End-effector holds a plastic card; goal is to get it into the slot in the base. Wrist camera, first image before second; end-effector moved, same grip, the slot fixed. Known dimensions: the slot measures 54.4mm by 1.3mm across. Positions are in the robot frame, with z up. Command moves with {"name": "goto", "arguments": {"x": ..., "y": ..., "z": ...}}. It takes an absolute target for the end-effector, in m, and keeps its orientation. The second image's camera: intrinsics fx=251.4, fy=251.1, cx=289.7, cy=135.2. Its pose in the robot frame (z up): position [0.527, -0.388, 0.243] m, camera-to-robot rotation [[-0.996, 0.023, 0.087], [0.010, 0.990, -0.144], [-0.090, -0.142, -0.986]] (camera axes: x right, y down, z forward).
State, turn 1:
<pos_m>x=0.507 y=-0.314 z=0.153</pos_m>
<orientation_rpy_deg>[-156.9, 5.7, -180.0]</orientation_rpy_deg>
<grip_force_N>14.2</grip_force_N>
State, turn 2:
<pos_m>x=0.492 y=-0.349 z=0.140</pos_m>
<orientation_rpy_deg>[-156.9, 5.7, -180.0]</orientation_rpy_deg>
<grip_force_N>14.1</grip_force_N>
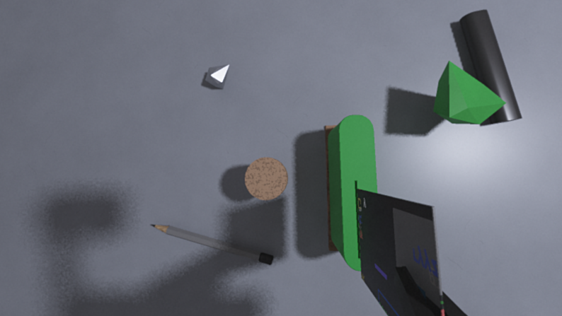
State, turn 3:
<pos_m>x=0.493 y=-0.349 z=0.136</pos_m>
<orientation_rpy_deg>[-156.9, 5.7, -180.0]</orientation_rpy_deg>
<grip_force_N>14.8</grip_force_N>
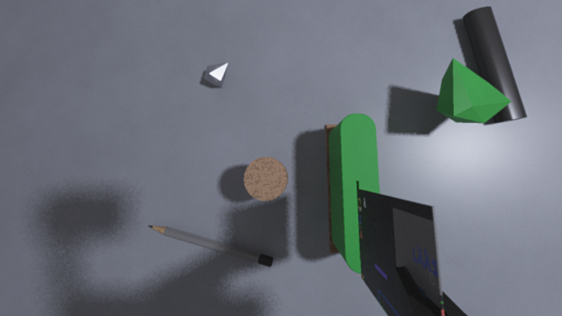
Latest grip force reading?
14.8 N
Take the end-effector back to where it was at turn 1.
{"name": "goto", "arguments": {"x": 0.507, "y": -0.314, "z": 0.153}}
